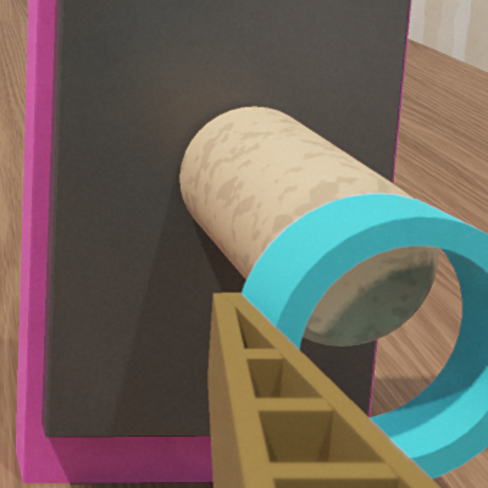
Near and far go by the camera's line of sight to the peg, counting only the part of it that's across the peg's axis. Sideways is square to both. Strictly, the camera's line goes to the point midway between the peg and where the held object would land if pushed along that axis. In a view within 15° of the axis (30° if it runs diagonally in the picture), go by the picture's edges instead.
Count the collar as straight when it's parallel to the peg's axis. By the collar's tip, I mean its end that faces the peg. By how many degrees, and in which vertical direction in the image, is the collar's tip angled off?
5° down
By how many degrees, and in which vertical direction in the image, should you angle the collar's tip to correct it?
5° up
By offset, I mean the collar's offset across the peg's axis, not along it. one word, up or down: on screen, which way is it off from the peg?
down
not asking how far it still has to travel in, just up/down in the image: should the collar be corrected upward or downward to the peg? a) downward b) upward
b
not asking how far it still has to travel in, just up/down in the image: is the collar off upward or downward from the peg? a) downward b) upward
a
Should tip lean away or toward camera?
away
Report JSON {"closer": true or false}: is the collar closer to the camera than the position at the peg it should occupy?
{"closer": false}
